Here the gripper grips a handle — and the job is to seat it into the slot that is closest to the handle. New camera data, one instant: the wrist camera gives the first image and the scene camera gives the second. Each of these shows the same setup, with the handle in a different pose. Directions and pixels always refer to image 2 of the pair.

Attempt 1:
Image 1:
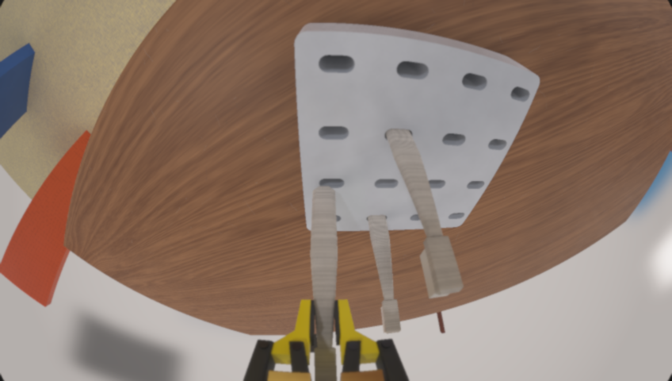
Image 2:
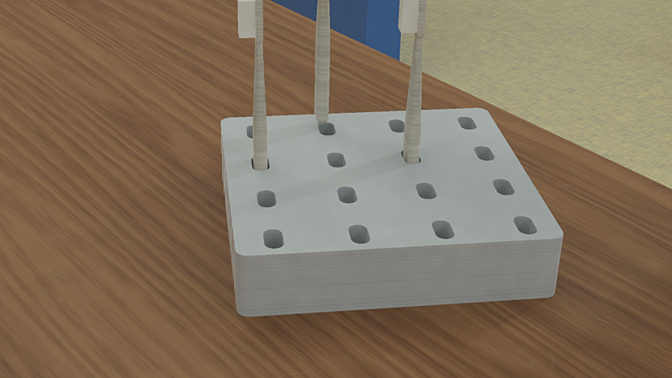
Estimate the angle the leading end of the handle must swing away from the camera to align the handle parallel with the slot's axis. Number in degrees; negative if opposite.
0

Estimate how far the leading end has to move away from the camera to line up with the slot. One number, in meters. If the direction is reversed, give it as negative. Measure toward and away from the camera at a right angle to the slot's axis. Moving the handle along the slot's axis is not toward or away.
-0.0054

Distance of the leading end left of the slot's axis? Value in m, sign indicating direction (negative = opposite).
0.0035

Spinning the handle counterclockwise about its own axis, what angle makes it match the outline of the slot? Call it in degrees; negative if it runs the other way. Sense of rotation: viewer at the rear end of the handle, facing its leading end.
0

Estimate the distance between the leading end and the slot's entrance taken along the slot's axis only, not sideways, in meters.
0.0026

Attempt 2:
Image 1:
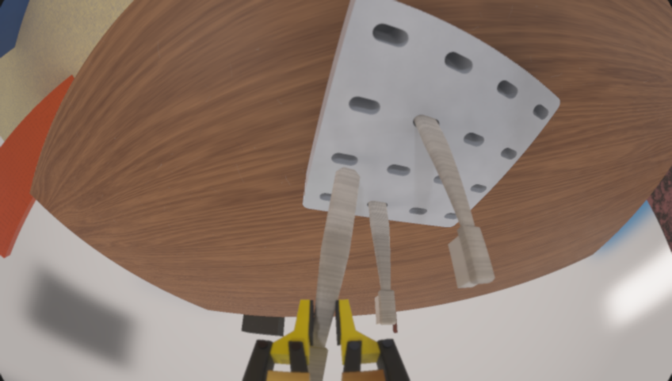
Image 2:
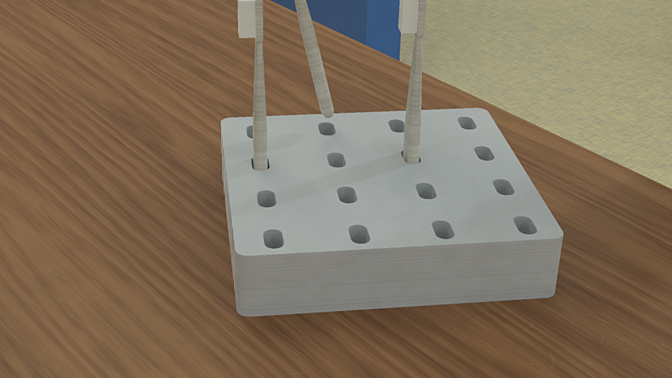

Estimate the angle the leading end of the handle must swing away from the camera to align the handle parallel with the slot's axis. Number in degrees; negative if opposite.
4

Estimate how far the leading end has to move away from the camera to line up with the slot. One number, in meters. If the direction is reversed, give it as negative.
0.0024

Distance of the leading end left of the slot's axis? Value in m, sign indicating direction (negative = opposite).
-0.0008

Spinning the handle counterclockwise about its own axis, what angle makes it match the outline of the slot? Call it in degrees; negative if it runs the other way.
0

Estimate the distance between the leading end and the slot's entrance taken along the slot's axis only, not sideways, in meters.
0.0106

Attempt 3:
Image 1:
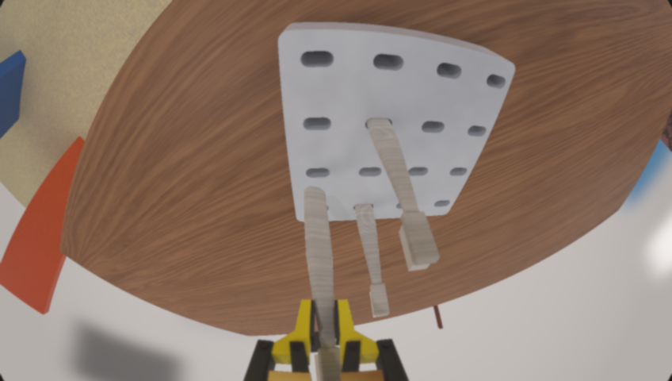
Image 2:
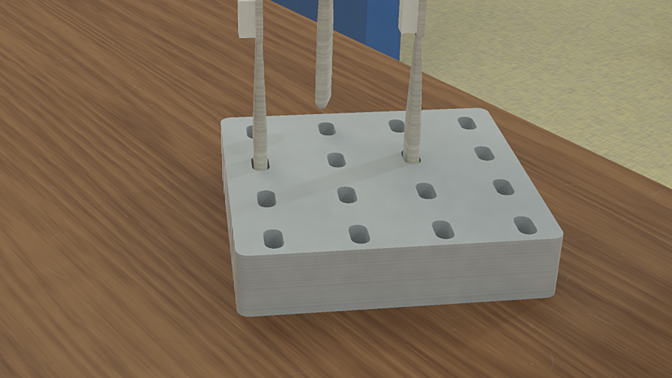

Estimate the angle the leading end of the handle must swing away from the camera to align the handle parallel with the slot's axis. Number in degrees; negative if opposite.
-2

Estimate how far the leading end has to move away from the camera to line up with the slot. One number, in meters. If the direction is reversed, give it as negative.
-0.0026

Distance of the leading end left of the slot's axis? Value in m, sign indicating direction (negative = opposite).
0.0027

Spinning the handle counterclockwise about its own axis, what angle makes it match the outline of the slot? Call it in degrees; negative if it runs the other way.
20

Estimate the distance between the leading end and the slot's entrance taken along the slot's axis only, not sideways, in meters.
0.0152

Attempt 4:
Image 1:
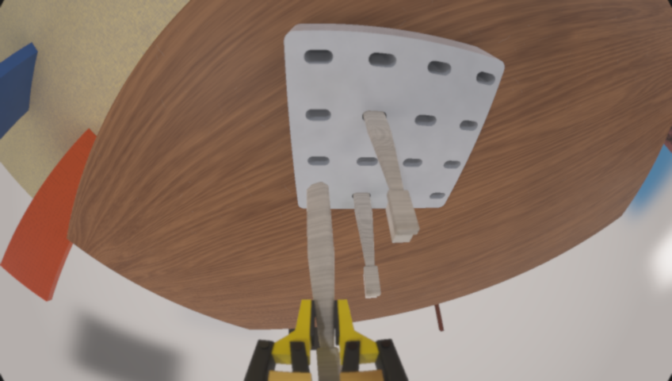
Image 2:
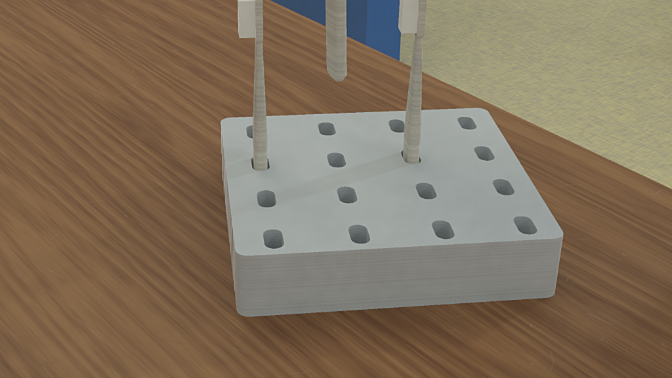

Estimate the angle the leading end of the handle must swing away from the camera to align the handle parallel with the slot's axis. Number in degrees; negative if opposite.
-3

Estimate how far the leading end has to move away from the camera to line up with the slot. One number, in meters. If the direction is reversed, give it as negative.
-0.0009

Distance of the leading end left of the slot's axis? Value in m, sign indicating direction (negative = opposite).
-0.0055

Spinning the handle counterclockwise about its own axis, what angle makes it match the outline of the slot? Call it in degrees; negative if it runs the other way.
-21

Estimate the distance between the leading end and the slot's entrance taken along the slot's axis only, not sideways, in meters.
0.0342

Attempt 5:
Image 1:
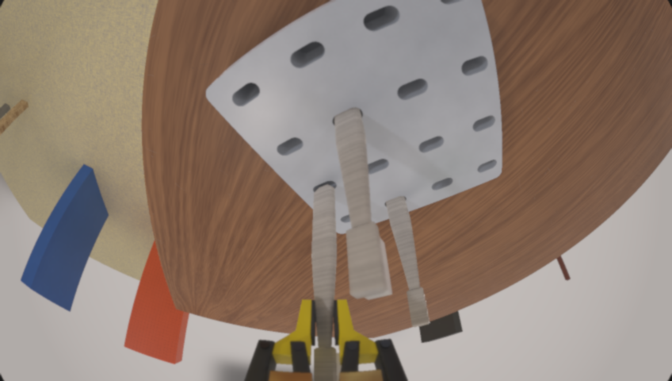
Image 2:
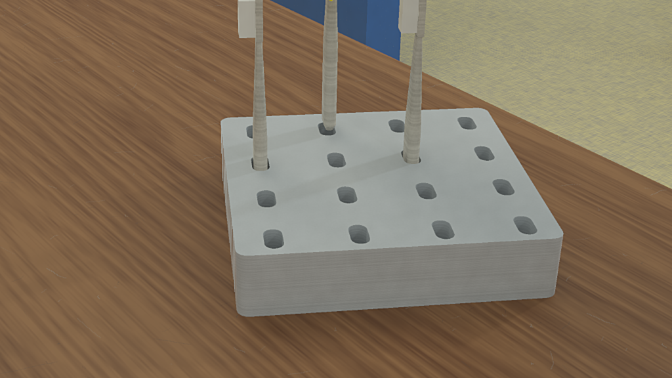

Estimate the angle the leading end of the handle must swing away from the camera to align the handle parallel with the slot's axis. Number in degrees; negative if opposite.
0

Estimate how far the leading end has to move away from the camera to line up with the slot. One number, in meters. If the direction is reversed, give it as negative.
0.0001

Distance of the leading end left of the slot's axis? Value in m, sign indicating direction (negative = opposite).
-0.0012

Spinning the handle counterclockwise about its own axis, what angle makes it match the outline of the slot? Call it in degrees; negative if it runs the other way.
0

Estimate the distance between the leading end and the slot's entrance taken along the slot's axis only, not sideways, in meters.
0.0014
